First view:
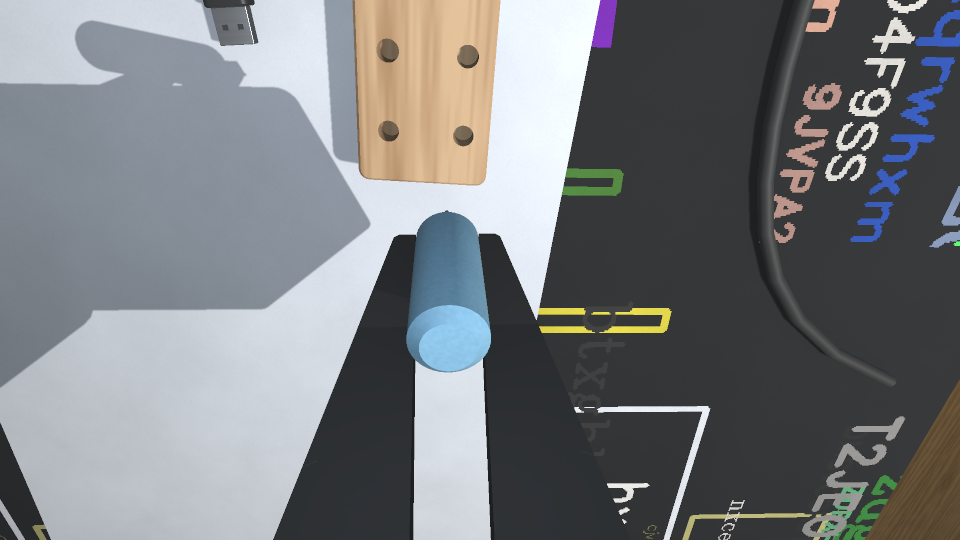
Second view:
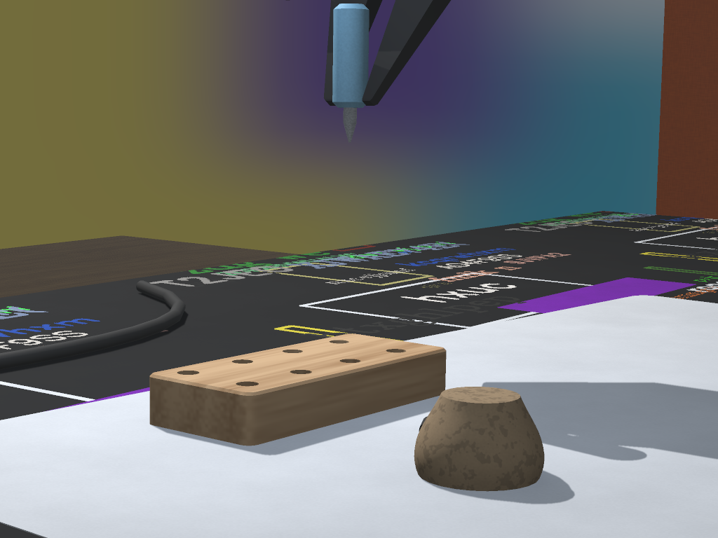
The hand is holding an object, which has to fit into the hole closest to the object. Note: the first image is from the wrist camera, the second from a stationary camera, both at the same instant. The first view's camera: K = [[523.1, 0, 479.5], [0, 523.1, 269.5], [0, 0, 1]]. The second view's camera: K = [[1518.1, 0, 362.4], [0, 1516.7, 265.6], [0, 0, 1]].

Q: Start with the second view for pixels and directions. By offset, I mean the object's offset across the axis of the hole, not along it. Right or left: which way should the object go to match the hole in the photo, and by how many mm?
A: Left, 2.7 mm
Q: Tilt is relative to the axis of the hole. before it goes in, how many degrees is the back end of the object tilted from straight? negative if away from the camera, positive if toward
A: -2°
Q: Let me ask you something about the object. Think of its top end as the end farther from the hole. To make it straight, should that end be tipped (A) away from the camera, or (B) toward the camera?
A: B
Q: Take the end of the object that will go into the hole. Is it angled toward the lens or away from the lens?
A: Toward the lens
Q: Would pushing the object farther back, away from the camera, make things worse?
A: No
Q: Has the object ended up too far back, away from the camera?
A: No
